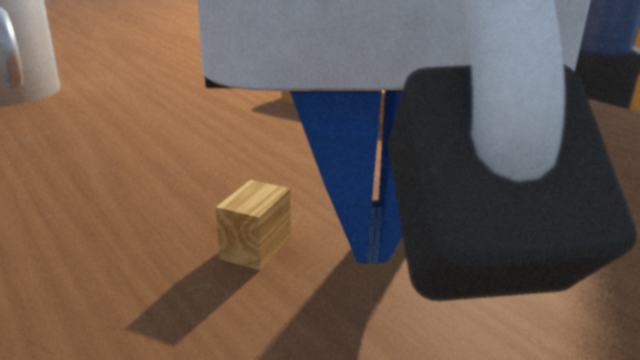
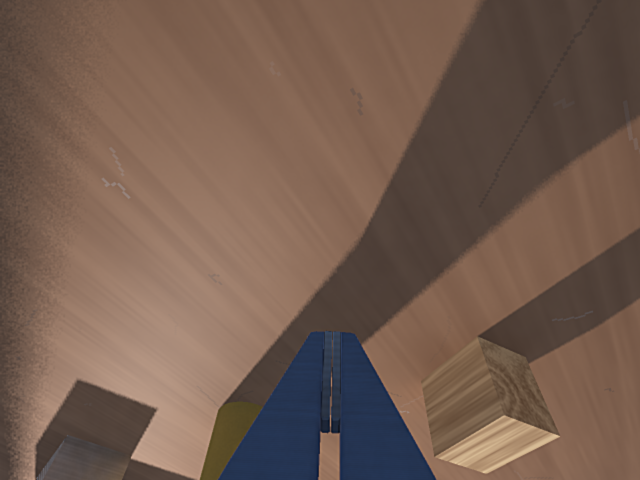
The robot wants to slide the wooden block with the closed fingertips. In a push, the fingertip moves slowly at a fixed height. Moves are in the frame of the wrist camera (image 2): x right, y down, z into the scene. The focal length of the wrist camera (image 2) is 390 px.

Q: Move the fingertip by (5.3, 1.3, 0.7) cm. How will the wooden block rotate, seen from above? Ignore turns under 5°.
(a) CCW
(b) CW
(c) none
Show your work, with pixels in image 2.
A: The push goes from (332, 338) to (503, 375).
In image 2, it goes mostly right.
The center of mass is at (481, 405). Projected to the push's height, it's at (478, 393).
The push's line passes above the center of mass.
Pushing right, above the center of mass, turns it clockwise.
Answer: b
